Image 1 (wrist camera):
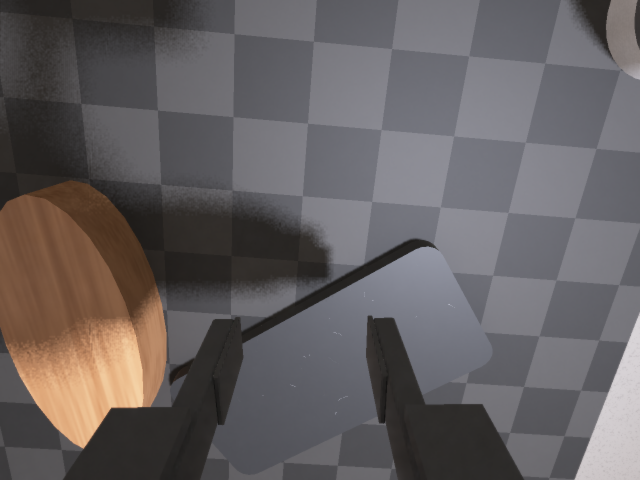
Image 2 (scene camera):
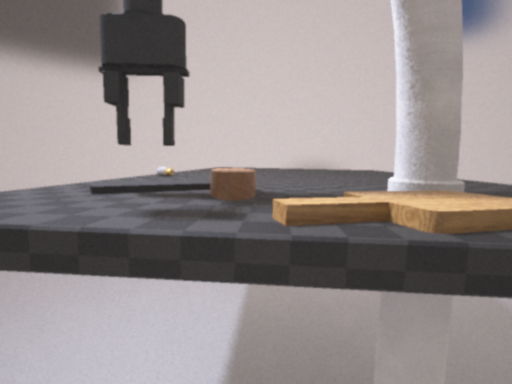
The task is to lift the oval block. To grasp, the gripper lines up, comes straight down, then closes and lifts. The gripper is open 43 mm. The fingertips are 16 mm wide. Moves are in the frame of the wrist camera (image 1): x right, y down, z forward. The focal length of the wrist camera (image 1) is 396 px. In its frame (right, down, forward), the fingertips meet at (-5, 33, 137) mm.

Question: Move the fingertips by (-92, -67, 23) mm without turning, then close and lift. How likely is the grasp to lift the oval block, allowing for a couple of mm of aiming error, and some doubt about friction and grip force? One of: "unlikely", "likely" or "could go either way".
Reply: unlikely
